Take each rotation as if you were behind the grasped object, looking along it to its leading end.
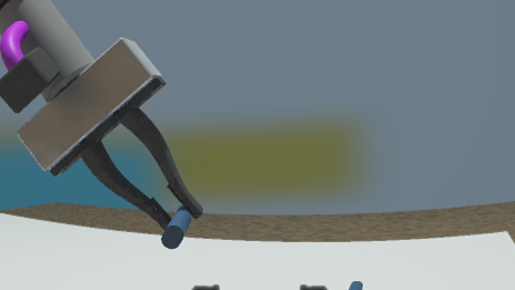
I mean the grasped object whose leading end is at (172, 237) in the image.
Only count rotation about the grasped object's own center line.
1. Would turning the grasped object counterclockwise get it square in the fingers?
yes
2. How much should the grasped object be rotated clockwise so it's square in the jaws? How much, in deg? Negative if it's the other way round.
-19
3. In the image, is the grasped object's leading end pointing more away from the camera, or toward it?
toward
